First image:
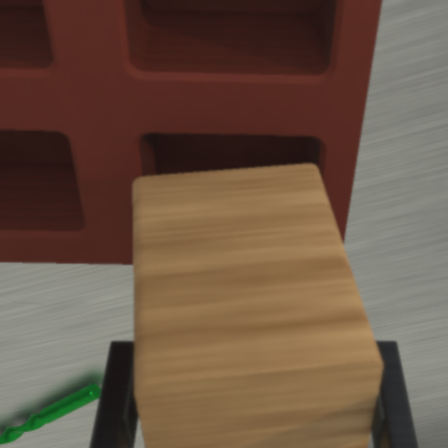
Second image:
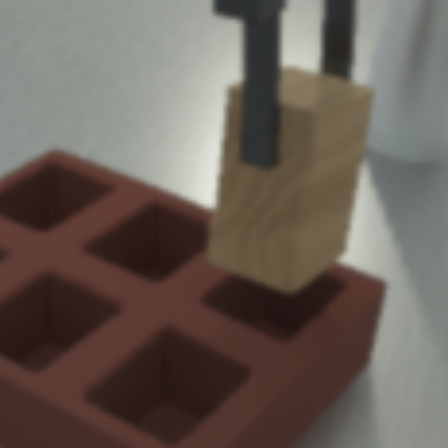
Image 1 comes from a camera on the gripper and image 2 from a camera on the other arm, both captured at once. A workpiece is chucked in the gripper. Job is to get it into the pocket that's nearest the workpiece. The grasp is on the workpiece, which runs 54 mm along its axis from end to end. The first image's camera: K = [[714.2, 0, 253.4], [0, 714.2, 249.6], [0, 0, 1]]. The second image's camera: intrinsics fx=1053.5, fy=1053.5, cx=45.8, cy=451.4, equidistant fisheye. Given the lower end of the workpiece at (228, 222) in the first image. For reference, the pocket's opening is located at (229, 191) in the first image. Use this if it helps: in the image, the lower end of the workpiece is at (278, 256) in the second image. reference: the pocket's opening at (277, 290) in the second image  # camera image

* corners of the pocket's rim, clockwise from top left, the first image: (136, 136), (322, 140), (310, 239), (147, 236)
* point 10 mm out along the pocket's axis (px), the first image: (228, 219)
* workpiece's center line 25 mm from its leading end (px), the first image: (240, 302)
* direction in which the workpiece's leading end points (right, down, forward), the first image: [-0.13, -0.67, 0.73]
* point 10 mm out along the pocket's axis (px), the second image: (281, 264)
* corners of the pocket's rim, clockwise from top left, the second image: (199, 301), (268, 246), (351, 281), (286, 341)
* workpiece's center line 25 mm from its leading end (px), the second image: (290, 181)
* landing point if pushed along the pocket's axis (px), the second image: (274, 289)
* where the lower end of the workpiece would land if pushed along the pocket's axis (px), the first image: (229, 187)
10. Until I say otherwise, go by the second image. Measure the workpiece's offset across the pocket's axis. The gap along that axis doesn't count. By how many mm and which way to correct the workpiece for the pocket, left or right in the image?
1 mm right
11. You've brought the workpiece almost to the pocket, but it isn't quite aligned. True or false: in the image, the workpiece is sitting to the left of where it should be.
True
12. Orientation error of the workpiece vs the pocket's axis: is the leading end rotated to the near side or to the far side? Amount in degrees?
8 degrees to the near side
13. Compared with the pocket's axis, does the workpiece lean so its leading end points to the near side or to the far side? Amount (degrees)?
8 degrees to the near side
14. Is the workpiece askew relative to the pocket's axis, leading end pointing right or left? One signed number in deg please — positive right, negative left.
-1
